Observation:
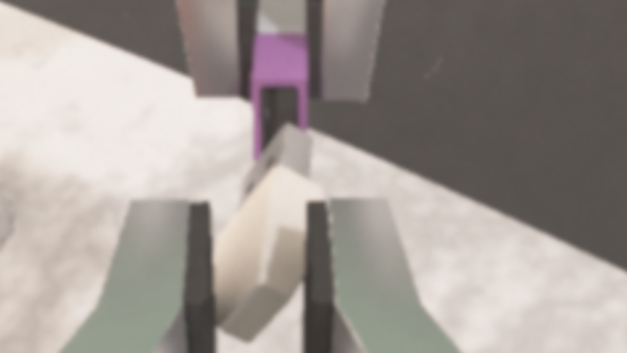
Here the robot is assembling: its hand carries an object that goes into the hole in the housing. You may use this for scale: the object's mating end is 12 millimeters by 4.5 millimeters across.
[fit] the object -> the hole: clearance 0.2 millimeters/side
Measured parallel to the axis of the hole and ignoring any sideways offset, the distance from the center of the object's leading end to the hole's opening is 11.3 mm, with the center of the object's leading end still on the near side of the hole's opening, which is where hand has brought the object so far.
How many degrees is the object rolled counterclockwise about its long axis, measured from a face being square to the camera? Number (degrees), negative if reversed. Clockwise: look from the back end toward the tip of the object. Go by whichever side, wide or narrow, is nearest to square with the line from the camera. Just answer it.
-24

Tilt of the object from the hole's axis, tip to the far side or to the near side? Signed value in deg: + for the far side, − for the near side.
0

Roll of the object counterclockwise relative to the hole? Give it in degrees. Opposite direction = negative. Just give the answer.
-31

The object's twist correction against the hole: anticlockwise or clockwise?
The twist correction is anticlockwise.

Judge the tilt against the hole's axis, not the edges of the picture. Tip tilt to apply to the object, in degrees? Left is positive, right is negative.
+4°

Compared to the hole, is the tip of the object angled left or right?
Right.

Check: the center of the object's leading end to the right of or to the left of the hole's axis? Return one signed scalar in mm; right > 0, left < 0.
0.0

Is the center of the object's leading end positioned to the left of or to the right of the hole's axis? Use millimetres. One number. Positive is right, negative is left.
0.0

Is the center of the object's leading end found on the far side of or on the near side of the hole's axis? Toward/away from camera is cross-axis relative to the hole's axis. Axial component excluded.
near side

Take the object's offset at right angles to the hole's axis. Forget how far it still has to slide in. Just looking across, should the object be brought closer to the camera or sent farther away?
farther away

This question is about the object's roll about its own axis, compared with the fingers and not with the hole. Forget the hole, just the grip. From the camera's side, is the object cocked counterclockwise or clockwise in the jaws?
clockwise

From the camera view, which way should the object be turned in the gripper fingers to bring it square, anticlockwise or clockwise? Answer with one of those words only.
anticlockwise
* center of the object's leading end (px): (278, 157)
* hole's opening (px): (279, 122)
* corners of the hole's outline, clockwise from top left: (262, 87), (296, 87), (295, 155), (263, 155)
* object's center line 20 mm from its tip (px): (263, 254)
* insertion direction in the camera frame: [0.06, -0.70, 0.71]
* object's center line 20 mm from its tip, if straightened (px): (274, 255)
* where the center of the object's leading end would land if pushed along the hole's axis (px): (279, 111)
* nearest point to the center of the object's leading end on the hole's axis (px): (277, 168)
